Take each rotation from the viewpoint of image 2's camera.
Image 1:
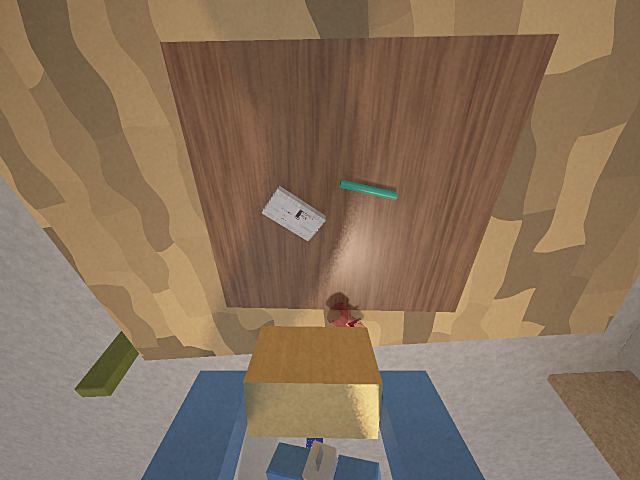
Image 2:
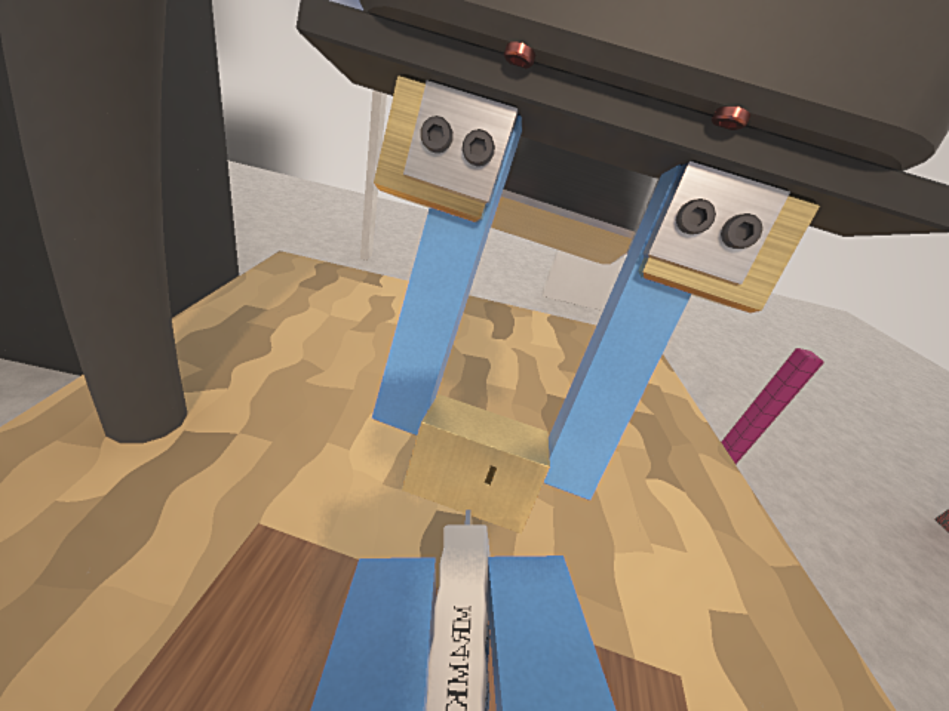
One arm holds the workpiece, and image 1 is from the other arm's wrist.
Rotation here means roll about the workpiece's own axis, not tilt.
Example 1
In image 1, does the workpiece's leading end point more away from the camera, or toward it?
toward
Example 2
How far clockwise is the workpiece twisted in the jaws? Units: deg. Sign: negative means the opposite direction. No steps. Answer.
-6
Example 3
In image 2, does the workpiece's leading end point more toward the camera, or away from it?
away
